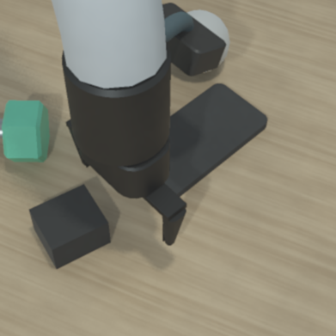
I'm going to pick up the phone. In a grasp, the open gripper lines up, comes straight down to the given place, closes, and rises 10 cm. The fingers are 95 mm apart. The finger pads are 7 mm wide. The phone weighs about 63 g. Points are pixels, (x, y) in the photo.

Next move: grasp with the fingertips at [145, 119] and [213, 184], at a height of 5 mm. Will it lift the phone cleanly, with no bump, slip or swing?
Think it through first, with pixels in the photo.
Way in: clear.
The fingers overlap it by 3 mm from their tips.
Width at the pads: 67 mm
Once gripped, the pads press on it head-on.
Weight: about 63 g
Center of mass: [192, 141], 17 mm horizontally from the middle of where it's gripped
The pads can hold that.
Answer: Yes
